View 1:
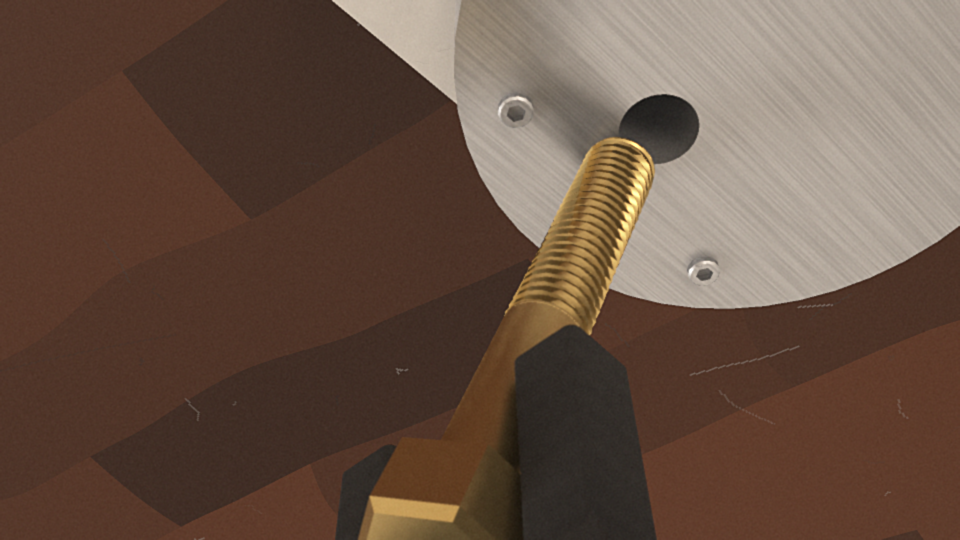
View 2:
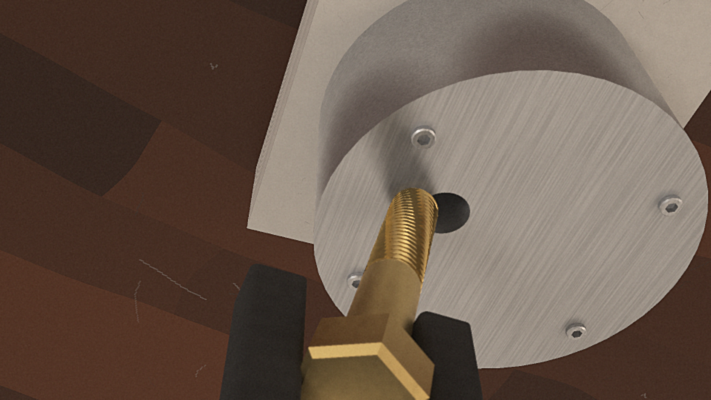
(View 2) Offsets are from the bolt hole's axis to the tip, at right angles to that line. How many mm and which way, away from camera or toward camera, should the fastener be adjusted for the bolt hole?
4 mm away from the camera.
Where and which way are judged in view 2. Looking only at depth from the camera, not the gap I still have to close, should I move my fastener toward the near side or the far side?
Toward the far side.
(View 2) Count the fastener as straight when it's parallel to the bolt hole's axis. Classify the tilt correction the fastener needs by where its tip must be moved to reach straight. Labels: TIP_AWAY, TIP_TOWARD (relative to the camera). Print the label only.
TIP_TOWARD
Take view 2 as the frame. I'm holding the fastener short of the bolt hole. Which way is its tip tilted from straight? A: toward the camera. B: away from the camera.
B
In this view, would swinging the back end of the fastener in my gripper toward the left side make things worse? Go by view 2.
Yes
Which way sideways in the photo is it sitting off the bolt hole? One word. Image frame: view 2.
left
